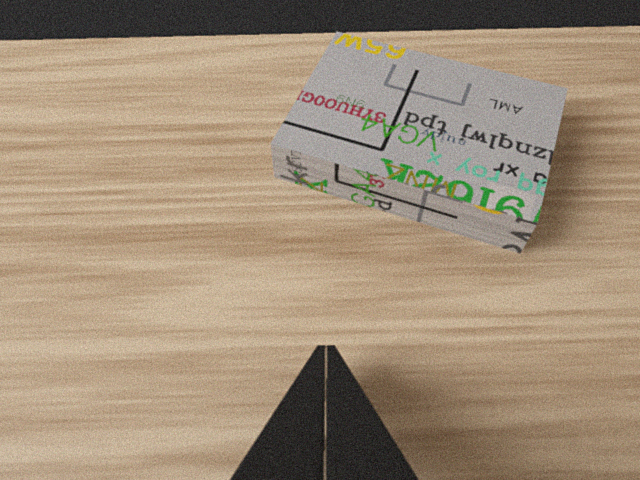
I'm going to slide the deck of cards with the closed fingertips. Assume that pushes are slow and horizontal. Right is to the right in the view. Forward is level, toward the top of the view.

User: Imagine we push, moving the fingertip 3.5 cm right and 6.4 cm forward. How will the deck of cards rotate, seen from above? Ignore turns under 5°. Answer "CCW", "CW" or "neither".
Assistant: CCW

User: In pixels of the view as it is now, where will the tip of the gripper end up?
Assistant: [434, 172]

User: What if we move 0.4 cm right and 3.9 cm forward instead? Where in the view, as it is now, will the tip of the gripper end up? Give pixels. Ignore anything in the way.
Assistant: [340, 239]

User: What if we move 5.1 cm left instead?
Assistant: [125, 367]

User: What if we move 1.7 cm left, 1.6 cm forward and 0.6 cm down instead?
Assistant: [264, 319]

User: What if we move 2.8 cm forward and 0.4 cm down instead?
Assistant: [325, 279]

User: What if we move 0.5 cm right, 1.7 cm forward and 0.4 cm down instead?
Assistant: [342, 311]
